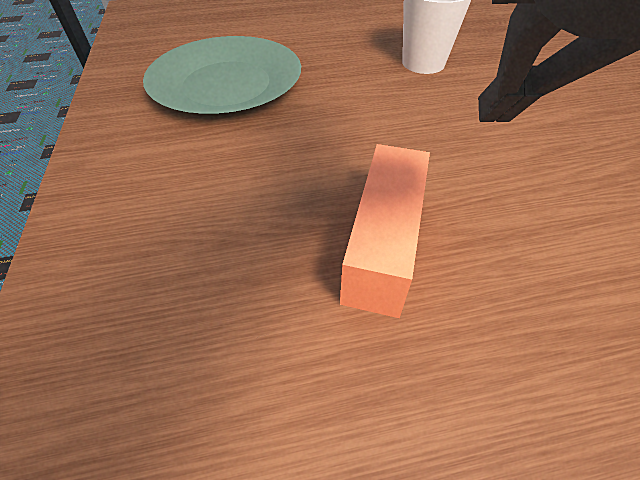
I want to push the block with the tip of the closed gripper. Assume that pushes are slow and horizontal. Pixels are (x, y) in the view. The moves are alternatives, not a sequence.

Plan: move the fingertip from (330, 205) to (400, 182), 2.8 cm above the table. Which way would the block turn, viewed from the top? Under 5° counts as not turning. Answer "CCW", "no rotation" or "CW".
CW

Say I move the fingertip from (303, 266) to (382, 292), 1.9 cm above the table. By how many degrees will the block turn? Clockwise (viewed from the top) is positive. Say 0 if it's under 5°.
-26

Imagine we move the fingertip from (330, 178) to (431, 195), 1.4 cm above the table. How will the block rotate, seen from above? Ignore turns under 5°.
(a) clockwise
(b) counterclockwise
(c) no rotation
a

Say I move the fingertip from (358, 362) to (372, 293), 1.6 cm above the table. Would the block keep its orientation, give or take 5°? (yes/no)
yes

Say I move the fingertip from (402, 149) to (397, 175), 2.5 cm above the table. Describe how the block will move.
It slides along with almost no turn.

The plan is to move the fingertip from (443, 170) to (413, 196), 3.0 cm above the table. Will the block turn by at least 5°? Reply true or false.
true

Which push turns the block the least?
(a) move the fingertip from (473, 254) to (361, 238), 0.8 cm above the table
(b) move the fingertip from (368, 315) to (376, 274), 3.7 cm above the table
(b)

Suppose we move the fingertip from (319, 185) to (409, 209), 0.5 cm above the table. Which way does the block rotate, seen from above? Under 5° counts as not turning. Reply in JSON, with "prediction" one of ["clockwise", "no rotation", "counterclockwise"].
{"prediction": "clockwise"}

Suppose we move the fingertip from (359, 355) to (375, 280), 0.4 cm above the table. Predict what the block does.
It slides along with almost no turn.
